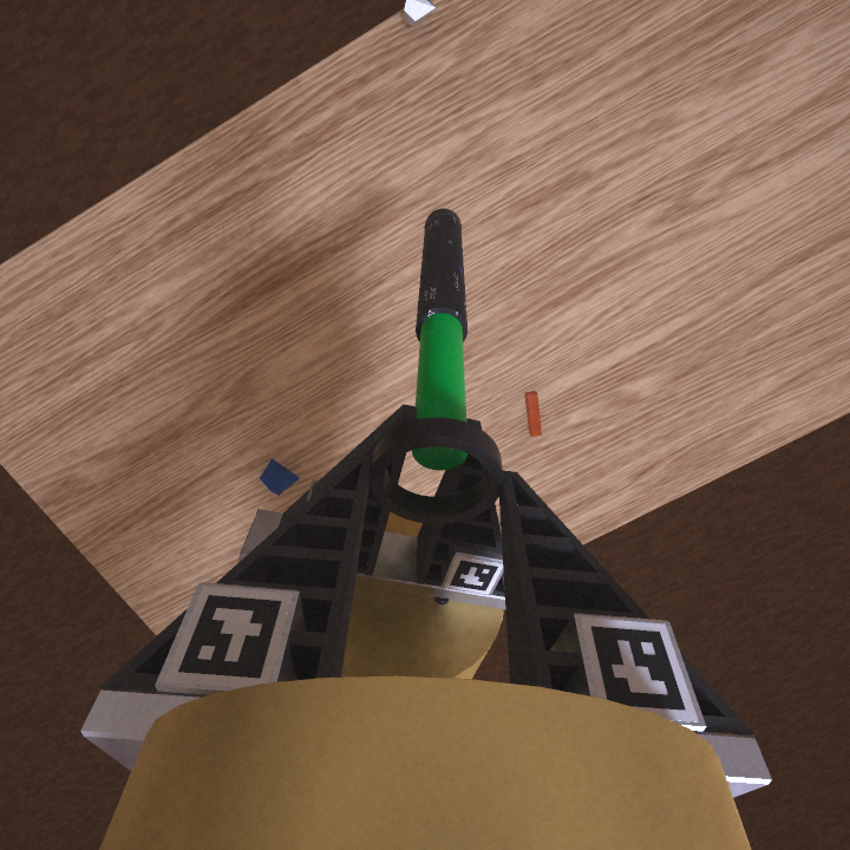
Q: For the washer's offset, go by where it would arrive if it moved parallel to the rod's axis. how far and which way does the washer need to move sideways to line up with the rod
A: 1 mm right

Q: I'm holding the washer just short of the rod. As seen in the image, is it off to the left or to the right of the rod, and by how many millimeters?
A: To the left, 1 mm
